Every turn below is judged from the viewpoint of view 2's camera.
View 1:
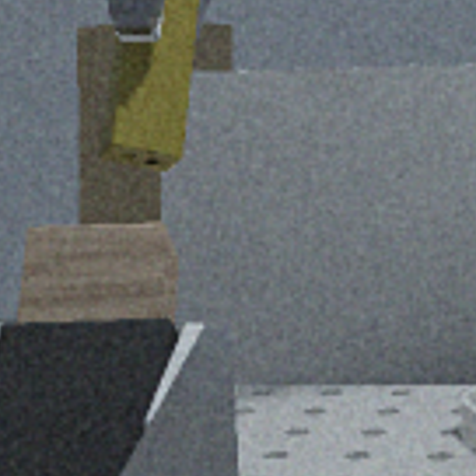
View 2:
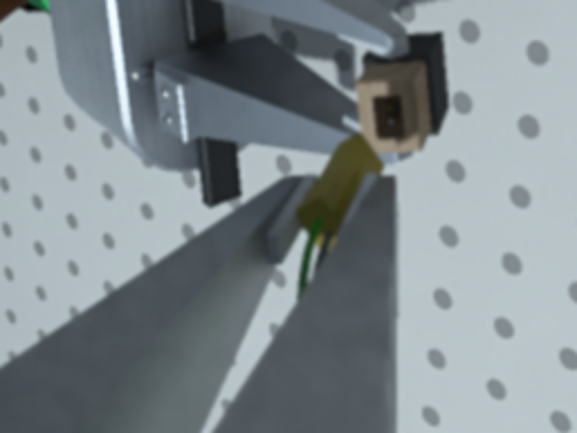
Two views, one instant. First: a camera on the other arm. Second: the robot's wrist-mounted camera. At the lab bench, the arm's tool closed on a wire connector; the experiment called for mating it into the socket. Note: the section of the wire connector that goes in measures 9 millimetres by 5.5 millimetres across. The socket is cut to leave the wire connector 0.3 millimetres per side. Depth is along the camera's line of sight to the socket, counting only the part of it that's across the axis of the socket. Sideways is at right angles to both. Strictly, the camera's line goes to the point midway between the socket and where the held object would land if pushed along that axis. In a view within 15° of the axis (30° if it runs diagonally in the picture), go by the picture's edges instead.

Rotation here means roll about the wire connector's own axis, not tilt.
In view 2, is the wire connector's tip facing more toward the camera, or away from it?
away

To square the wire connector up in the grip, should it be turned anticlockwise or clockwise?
clockwise

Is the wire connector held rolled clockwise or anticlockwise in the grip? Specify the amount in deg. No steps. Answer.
anticlockwise, 32°
